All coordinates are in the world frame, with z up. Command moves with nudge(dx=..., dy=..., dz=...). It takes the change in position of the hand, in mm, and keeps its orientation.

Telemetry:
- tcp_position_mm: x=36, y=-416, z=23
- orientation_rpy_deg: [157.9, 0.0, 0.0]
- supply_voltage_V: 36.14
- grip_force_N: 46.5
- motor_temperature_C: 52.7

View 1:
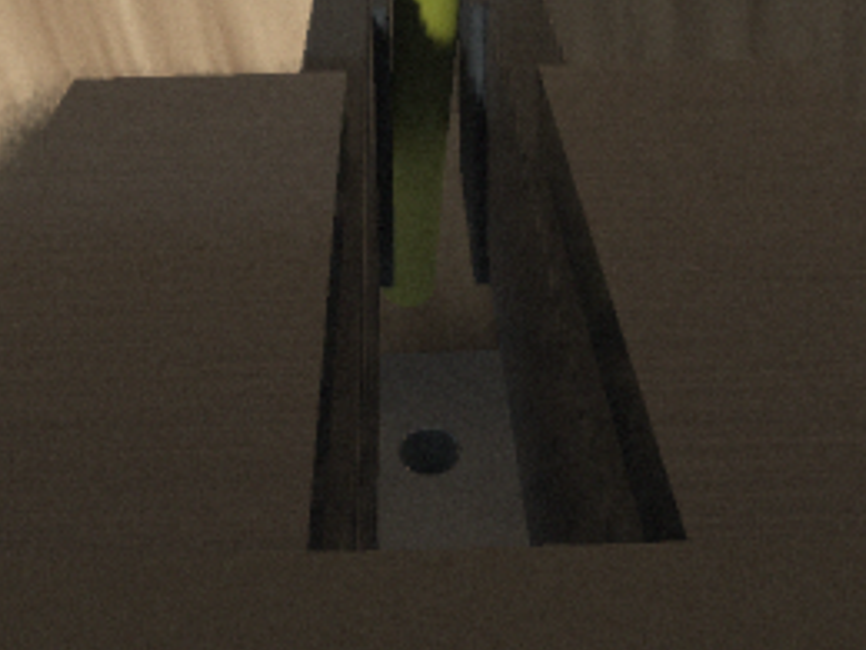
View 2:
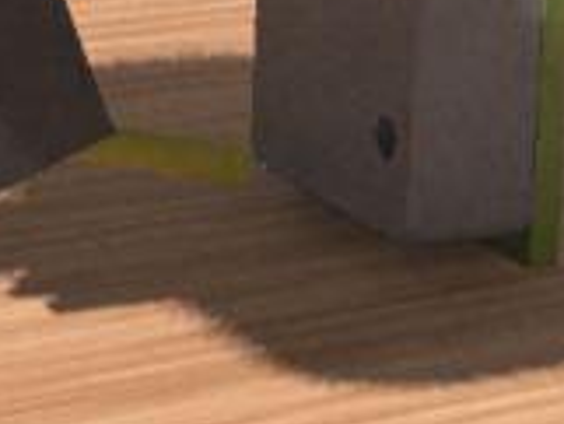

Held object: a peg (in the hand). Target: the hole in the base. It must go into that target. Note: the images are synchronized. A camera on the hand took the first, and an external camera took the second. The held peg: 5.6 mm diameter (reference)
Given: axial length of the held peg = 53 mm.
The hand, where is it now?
x=36, y=-416, z=23

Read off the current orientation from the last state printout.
[157.9, 0.0, 0.0]

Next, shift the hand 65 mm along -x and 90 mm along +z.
nudge(dx=-65, dy=0, dz=90)
